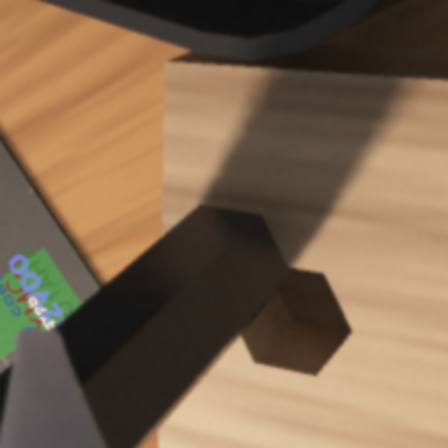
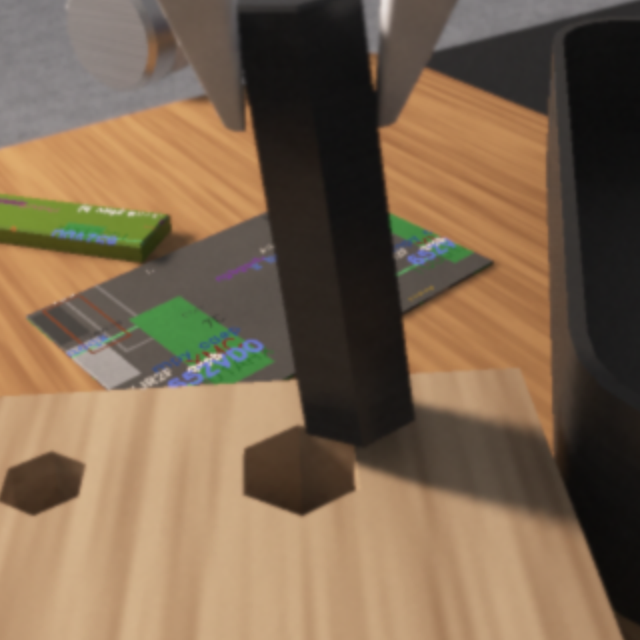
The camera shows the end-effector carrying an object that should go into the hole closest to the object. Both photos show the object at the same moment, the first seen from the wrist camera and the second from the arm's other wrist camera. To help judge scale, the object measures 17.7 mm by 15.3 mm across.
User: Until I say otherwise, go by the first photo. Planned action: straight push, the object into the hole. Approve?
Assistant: No. Tilt the object's tail end 6 degrees toward the top of the picture, pivoting on its leading end. Shift the object 8.0 mm to the right and 8.5 mm toward the bottom of the picture. Then slide it straight in.
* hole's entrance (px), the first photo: [288, 319]
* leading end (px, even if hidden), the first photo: [230, 258]
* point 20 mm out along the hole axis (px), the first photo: [235, 377]
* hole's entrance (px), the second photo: [299, 467]
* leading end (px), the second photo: [358, 410]
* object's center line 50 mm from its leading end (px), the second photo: [309, 82]
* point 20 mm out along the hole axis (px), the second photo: [292, 346]
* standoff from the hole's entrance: 3.0 mm
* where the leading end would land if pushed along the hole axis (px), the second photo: [359, 427]
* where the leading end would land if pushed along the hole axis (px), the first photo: [238, 252]
